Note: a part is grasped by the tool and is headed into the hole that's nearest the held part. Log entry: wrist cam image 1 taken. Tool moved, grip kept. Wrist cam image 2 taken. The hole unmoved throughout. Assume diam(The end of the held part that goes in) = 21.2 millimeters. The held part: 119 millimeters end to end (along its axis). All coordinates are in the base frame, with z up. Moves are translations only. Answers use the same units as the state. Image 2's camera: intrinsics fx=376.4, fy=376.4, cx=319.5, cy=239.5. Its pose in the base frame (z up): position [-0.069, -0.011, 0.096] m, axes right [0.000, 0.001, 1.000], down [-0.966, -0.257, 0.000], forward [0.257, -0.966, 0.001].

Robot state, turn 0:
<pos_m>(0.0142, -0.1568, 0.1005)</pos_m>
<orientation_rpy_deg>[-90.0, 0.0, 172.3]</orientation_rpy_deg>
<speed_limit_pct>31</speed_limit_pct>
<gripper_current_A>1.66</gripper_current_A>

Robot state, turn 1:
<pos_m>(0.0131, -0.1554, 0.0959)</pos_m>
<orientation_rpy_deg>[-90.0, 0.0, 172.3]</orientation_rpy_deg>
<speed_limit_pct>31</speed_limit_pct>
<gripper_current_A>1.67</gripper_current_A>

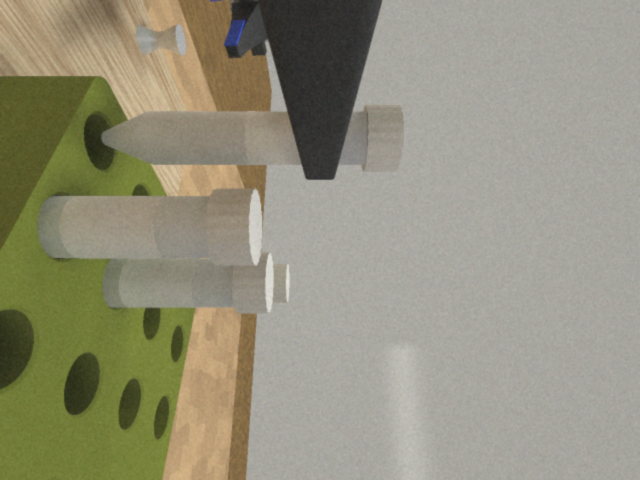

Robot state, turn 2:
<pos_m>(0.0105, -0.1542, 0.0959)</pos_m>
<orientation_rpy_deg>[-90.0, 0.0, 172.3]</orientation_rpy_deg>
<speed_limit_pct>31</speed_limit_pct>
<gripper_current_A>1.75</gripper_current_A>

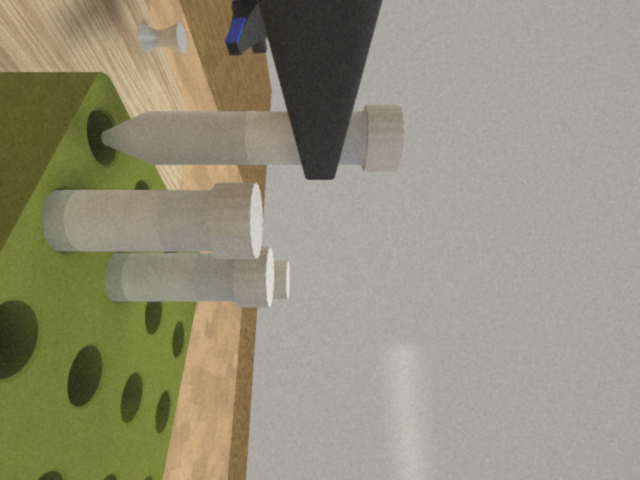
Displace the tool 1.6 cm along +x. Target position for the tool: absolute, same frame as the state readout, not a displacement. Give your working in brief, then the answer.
Now at (0.0105, -0.1542, 0.0959)
Move by (0.0160, 0.0000, 0.0000)
x: 0.0105 + 0.0160 = 0.0265
y: -0.1542 + 0.0000 = -0.1542
z: 0.0959 + 0.0000 = 0.0959
Final answer: (0.0265, -0.1542, 0.0959)

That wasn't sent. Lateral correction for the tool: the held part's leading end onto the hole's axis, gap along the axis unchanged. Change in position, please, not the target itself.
(0.0002, 0.0000, 0.0000)
